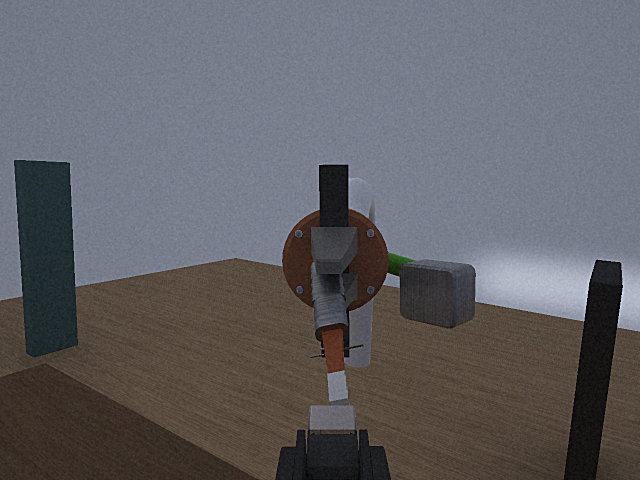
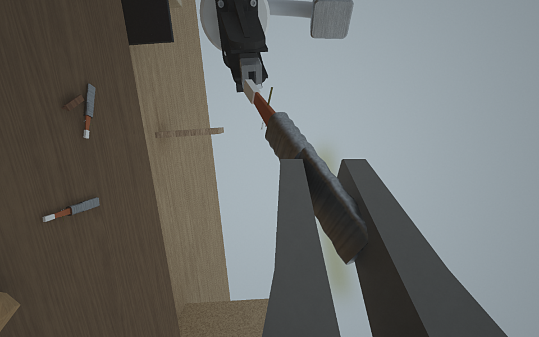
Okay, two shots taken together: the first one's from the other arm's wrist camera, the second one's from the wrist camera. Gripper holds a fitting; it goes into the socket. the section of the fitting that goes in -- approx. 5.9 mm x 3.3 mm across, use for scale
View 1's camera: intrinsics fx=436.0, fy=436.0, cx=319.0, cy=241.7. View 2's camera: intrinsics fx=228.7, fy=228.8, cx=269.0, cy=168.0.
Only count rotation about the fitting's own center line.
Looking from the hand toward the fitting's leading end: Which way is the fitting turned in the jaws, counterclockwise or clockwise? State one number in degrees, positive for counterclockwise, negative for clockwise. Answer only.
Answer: -13
